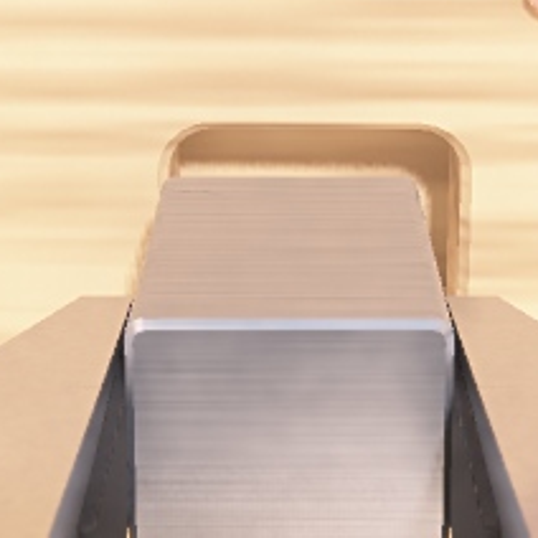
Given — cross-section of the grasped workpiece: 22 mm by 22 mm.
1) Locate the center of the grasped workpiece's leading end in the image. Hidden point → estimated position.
[289, 293]
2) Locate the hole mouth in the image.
[314, 268]
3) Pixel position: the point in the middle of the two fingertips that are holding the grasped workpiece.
[289, 354]
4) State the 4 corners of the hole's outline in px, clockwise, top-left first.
[167, 132], [463, 133], [455, 399], [172, 397]
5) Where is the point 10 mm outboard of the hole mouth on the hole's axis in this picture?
[314, 320]
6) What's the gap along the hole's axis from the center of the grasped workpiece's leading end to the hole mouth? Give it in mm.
12 mm
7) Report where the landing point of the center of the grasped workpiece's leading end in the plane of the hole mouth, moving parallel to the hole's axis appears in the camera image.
[290, 235]
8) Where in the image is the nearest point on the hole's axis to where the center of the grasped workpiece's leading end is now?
[314, 330]
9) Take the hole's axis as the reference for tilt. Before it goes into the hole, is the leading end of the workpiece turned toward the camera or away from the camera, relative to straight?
away
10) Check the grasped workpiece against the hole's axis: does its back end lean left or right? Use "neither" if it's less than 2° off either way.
neither
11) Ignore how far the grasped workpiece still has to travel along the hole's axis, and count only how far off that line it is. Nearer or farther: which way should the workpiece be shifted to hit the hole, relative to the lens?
Farther
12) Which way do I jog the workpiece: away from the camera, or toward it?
away
